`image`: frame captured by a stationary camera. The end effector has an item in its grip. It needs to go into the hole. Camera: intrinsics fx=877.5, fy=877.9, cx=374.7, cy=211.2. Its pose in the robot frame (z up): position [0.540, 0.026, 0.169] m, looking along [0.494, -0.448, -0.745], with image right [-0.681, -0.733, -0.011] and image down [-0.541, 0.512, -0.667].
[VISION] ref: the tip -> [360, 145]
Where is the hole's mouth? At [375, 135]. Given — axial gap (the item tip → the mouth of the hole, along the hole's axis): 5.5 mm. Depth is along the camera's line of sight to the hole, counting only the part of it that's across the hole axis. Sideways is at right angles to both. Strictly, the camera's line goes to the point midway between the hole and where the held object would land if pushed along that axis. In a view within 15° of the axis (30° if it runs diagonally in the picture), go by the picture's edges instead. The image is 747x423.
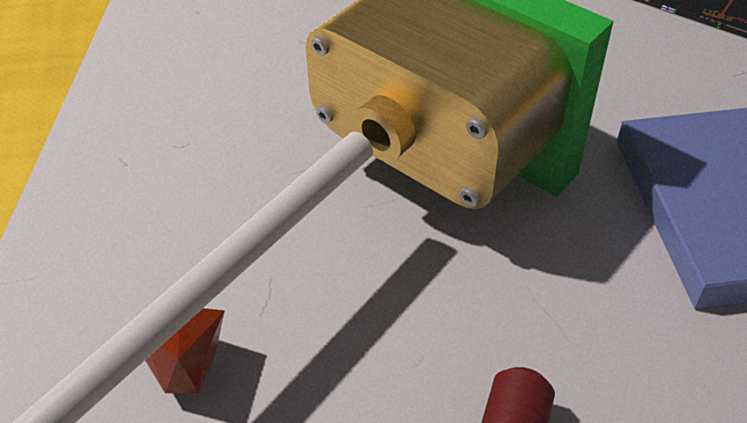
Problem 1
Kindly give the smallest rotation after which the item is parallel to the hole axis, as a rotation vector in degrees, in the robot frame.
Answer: [-1, 0, -2]

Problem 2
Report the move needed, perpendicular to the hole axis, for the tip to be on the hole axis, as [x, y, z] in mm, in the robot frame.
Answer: [0.0, 0.0, -1.0]

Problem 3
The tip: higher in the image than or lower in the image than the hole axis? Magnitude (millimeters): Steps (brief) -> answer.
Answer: Tip at [360, 145], hole at [375, 135]
Gap along the axis ≈ 5.5 mm
Pushed straight in, it lands at [375, 132]
Its miss has a component of 2.3 px toward the top of the picture
Scale that way ≈ 4.33 px/mm
Offset = 2.3 / 4.33 = 0.5 mm
Answer: 0.5 mm higher

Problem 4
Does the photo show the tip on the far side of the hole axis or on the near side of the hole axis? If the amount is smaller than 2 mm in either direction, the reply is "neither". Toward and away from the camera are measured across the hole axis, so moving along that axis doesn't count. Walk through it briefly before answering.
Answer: Tip at [360, 145], hole at [375, 135]
Gap along the axis ≈ 5.5 mm
Pushed straight in, it lands at [375, 132]
Its miss has a component of 1.9 px to the near side
Scale that way ≈ 2.41 px/mm
Offset = 1.9 / 2.41 = 0.8 mm
Answer: neither

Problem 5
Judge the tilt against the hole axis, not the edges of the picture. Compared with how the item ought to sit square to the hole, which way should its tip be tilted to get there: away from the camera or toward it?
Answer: Toward it

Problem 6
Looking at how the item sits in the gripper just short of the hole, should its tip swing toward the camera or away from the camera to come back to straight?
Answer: Its tip should swing 2° toward the camera.

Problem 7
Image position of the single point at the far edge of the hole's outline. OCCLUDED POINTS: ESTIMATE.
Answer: [367, 141]

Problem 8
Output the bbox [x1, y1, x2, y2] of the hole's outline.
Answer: [361, 119, 390, 151]

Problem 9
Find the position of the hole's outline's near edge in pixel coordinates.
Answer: [384, 128]

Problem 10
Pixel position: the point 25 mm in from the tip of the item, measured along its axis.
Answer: [287, 209]

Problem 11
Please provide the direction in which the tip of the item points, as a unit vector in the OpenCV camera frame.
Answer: [0.61, -0.59, 0.53]

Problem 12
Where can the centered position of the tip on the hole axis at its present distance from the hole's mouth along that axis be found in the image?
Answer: [360, 148]
